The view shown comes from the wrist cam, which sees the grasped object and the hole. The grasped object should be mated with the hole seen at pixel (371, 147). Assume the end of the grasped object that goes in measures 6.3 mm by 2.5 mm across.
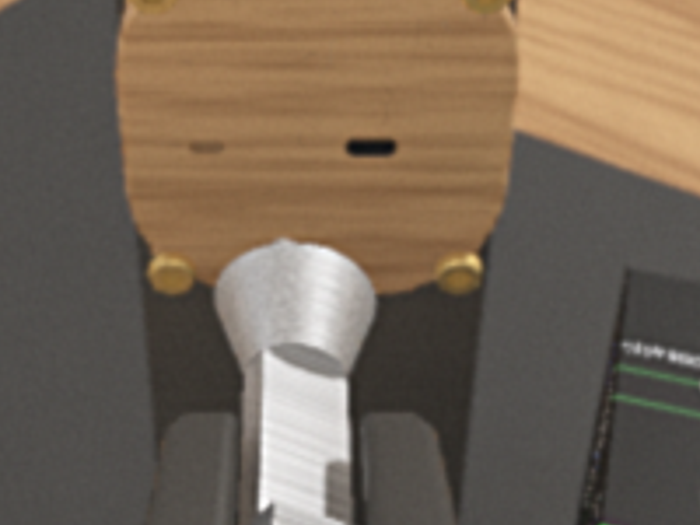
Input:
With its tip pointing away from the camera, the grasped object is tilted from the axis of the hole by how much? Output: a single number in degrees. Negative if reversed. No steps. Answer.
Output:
0
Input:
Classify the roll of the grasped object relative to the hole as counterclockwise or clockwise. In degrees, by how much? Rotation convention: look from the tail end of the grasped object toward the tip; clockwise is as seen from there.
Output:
30° clockwise
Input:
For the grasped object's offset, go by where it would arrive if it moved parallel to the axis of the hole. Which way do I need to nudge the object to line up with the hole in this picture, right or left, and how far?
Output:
Right, 9.6 mm
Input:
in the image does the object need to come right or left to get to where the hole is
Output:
right
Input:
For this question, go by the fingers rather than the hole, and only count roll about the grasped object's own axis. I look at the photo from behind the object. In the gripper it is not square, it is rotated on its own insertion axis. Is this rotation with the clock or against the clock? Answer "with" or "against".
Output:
with
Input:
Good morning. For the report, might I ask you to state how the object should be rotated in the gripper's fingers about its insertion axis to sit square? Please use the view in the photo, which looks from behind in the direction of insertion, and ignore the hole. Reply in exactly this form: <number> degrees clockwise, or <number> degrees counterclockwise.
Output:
30 degrees counterclockwise
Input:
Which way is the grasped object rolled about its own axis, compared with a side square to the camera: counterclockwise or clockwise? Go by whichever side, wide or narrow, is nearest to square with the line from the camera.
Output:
clockwise
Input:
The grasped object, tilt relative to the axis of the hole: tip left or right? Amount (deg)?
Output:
0°
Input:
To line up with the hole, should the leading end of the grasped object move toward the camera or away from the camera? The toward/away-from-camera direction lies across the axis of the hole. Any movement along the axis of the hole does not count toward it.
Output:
away
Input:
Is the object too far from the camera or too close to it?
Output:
Too close to the camera, by 5.9 mm.
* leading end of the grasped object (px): [295, 252]
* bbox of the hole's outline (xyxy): [346, 138, 396, 156]
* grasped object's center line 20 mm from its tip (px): [295, 394]
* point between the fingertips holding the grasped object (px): [299, 425]
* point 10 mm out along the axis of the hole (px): [375, 198]
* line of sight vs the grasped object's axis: 43°
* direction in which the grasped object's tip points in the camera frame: [0.00, -0.55, 0.83]
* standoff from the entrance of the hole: 25.3 mm
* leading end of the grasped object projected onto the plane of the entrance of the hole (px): [294, 114]
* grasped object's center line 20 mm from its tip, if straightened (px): [295, 394]
